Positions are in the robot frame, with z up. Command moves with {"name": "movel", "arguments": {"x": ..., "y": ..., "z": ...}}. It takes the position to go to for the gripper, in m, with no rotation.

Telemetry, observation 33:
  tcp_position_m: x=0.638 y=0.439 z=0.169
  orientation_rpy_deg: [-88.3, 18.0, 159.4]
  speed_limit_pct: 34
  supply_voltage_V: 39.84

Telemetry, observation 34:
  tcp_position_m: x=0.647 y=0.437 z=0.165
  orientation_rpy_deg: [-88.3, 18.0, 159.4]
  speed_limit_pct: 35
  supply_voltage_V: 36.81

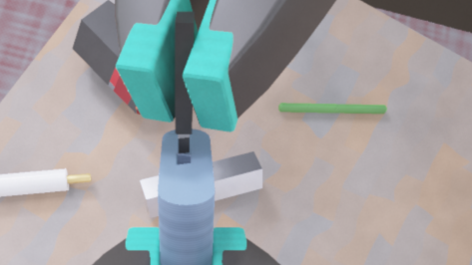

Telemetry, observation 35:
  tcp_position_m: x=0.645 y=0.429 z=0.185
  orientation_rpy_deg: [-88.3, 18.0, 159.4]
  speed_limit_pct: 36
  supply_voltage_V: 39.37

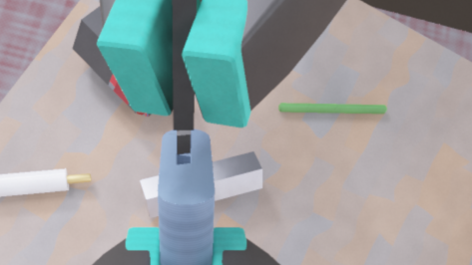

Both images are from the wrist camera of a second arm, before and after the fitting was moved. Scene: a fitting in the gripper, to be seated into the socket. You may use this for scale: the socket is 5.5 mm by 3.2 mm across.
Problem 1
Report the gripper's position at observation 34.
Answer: x=0.647 y=0.437 z=0.165
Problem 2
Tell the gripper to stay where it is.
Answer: {"name": "movel", "arguments": {"x": 0.645, "y": 0.429, "z": 0.185}}
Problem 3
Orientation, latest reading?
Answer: [-88.3, 18.0, 159.4]
